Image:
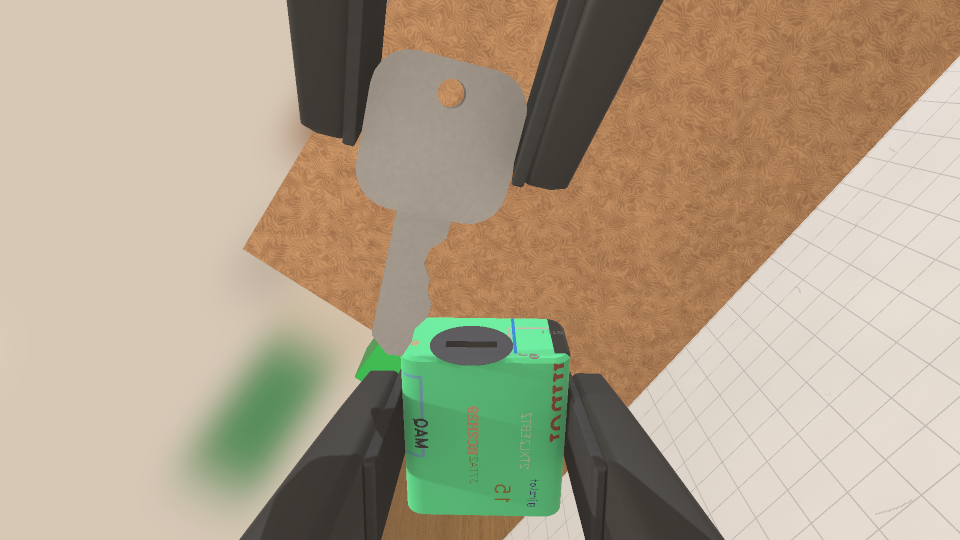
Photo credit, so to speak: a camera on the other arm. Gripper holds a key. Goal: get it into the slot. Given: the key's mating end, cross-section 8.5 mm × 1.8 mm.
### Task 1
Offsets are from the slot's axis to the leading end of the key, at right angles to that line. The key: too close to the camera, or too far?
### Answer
Too close
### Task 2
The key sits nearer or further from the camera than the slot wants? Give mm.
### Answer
Nearer, 4.0 mm.
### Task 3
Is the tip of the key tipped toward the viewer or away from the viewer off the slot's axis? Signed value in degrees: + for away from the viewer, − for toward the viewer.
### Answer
-1
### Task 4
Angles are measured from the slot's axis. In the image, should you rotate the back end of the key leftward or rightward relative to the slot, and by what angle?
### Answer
Leftward, 14°
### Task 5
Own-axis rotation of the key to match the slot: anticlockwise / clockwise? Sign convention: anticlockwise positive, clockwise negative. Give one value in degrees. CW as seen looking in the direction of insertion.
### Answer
-8
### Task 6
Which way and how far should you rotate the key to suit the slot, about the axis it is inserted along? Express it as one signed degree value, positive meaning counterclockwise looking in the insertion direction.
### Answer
-8°
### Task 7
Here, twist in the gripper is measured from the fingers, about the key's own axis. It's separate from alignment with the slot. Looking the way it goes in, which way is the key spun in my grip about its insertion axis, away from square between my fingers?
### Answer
Counterclockwise
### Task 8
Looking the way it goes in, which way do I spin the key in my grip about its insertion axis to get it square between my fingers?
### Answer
Clockwise
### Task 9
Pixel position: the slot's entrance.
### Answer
[471, 344]
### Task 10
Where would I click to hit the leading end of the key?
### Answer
[394, 352]
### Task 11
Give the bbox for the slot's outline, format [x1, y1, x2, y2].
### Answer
[445, 341, 497, 347]
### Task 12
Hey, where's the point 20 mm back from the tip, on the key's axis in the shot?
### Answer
[419, 238]
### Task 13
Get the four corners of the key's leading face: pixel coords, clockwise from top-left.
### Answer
[386, 348], [402, 351], [402, 356], [386, 354]
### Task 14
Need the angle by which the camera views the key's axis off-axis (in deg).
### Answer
62
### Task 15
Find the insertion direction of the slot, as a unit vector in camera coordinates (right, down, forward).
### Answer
[0.00, 0.94, 0.35]
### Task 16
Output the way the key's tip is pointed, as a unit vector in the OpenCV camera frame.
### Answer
[-0.23, 0.92, 0.31]
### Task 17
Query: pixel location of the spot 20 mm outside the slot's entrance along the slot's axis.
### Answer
[471, 234]
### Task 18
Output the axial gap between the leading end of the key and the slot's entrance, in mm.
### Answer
1.1
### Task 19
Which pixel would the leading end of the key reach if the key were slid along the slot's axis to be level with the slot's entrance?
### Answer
[394, 358]
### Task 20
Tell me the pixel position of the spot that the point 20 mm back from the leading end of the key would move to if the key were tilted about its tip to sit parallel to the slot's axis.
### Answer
[388, 236]
